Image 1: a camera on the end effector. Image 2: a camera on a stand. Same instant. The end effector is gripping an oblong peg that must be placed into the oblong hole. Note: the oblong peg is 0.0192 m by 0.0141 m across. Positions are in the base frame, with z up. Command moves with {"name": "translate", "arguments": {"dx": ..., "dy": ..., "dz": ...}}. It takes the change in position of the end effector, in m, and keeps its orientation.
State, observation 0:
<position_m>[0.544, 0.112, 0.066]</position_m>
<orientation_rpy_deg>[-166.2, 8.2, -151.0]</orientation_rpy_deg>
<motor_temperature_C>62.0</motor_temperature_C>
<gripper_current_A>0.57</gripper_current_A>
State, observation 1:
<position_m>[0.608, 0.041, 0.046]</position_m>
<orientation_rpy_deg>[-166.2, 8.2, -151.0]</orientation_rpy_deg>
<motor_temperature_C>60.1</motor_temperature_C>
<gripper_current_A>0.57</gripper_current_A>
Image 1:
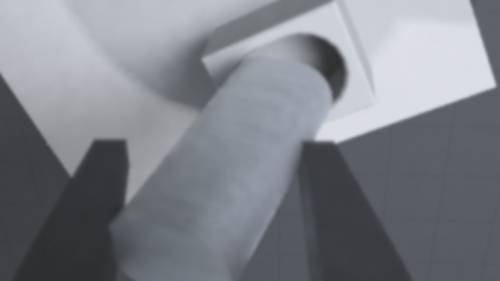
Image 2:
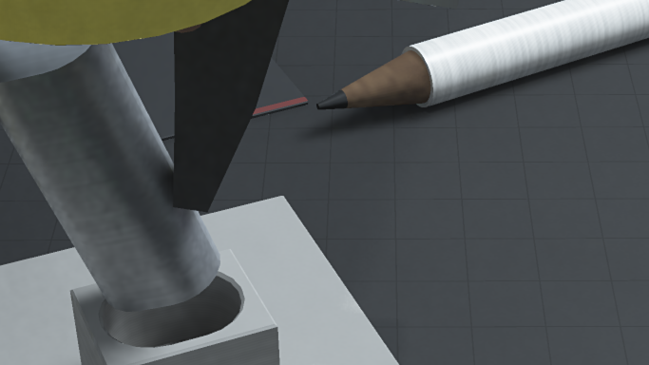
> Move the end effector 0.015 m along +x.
{"name": "translate", "arguments": {"dx": 0.015, "dy": 0.000, "dz": 0.000}}
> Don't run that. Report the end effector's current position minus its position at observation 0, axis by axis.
[0.064, -0.071, -0.020]
